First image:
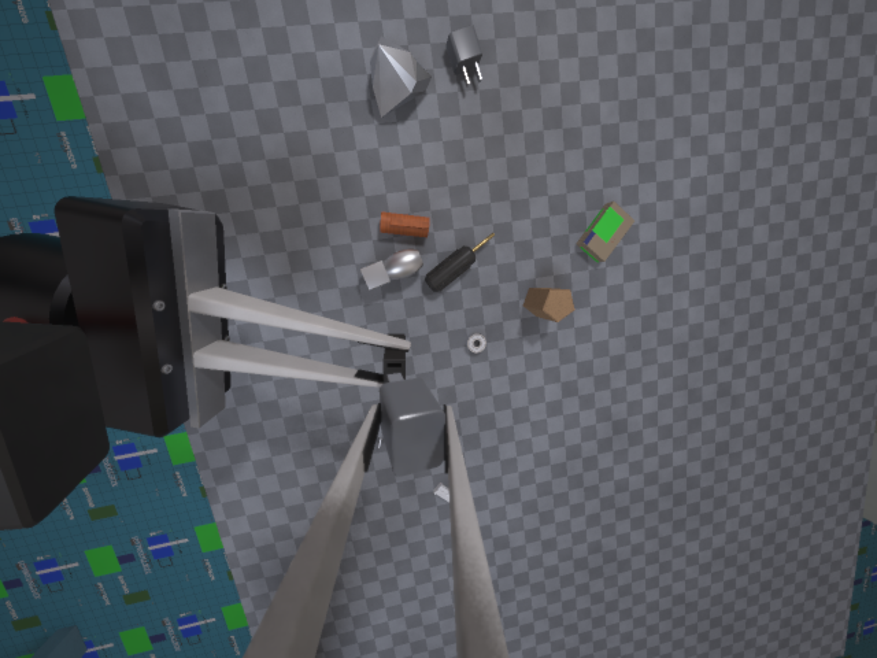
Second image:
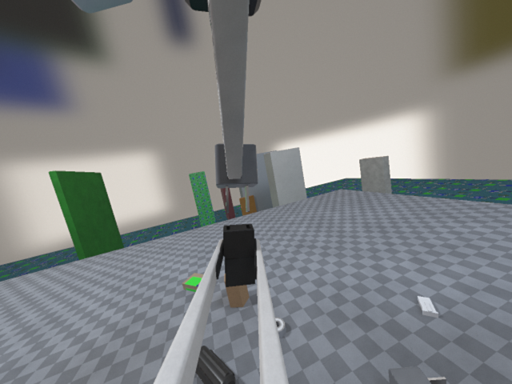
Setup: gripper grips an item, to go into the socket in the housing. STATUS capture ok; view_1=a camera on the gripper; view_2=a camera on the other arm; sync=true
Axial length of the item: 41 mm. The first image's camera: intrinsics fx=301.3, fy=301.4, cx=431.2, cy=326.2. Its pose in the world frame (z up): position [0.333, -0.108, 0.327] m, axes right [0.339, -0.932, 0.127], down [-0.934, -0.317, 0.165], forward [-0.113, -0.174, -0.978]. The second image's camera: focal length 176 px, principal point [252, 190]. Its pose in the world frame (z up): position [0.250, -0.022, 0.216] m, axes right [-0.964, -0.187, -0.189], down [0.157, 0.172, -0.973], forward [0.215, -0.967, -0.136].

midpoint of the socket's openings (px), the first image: [394, 376]
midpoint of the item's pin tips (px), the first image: [394, 386]
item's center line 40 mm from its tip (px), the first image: [418, 441]
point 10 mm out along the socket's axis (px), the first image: [393, 386]
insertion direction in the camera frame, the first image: [-0.09, -0.32, 0.94]
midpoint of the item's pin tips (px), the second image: [237, 212]
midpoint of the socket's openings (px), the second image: [238, 227]
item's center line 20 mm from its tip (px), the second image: [236, 181]
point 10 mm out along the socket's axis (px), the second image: [237, 212]
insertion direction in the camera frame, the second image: [0.02, 0.99, 0.15]
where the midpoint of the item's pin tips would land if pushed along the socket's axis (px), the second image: [238, 227]
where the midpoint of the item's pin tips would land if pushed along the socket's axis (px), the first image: [394, 376]
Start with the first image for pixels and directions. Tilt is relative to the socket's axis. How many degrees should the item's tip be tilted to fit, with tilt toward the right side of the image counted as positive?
14°
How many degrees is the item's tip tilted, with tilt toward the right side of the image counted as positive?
-14°
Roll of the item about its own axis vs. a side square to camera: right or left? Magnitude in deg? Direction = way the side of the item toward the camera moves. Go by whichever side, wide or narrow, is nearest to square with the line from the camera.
right, 19 deg
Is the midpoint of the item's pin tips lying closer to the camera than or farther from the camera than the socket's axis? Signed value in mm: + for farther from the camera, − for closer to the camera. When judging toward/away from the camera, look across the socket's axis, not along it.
0.0
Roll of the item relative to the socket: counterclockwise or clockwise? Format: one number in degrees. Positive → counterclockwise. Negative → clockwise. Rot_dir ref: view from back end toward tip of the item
2
